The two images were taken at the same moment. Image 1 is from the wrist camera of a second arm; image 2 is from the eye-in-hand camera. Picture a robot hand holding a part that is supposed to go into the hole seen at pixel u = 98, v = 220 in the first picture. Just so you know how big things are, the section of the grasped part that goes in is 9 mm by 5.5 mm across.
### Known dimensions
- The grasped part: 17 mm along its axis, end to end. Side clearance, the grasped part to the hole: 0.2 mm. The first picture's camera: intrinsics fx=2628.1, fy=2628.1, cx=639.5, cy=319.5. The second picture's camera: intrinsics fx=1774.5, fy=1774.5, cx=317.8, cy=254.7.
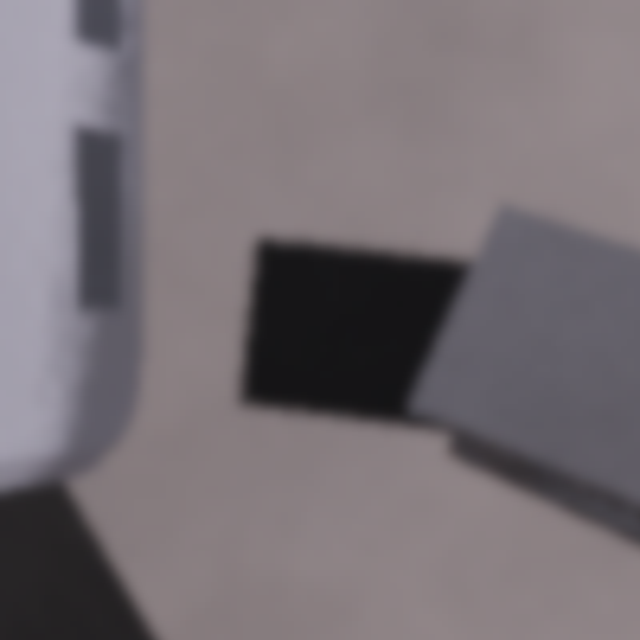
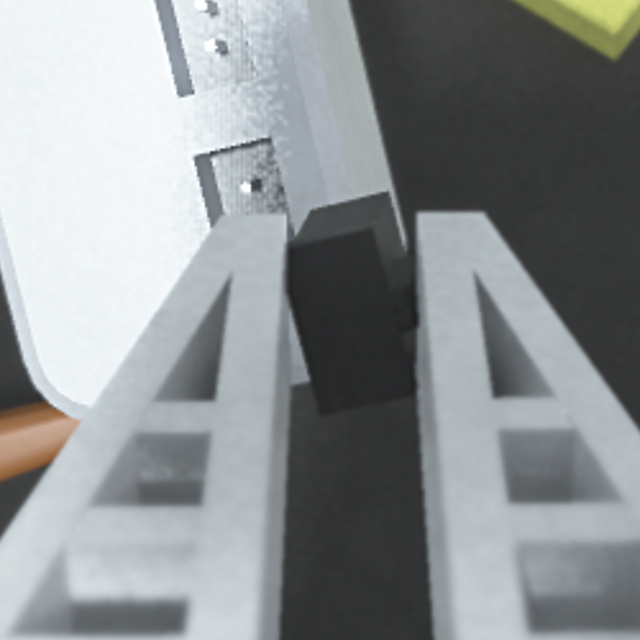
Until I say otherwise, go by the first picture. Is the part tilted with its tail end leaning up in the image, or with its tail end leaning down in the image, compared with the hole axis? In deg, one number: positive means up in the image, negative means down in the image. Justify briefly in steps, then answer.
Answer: Tip at [262, 320]
10 mm back along its center line: [439, 342]
If it were straight, that would be at [440, 320]
The difference has a component of 21.6 px down in the image
At about 18.75 px/mm, that's 21.6 / 18.75 = 1.2 mm
Its tail end leans asin(1.2 / 10) = 7° that way, so its tip points up in the image
Final answer: -7
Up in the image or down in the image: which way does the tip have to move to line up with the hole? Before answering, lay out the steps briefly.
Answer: Tip at [262, 320], hole at [98, 220]
Gap along the axis ≈ 5.9 mm
Pushed straight in, it lands at [159, 320]
Its miss has a component of 100.1 px down in the image
Scale that way ≈ 18.86 px/mm
Offset = 100.1 / 18.86 = 5.3 mm
Final answer: up
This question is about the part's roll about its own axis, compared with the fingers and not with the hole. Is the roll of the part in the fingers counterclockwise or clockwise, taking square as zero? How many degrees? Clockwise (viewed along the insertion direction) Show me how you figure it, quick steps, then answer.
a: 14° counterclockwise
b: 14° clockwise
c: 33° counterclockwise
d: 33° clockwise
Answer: Across its tip, its midline runs from [253, 403] to [271, 237]
Square in the fingers, that would run from [246, 401] to [278, 240]
So it's rolled about 14° counterclockwise
Final answer: a
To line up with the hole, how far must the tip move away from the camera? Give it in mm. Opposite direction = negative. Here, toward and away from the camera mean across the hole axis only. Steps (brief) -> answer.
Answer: Tip at [262, 320], hole at [98, 220]
Gap along the axis ≈ 5.9 mm
Pushed straight in, it lands at [159, 320]
Its miss has a component of 59.9 px farther from the camera
Scale that way ≈ 7.37 px/mm
Offset = 59.9 / 7.37 = 8.1 mm
Final answer: -8.1
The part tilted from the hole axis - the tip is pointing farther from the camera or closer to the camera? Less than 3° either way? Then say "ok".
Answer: ok
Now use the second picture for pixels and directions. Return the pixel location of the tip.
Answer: [367, 262]
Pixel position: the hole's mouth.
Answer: [247, 209]
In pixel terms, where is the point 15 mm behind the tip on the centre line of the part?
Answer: [348, 317]
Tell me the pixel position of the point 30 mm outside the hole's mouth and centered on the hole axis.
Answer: [159, 251]
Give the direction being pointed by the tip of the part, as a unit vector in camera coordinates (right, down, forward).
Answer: [0.10, -0.22, 0.97]
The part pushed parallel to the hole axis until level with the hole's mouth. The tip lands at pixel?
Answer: [374, 253]
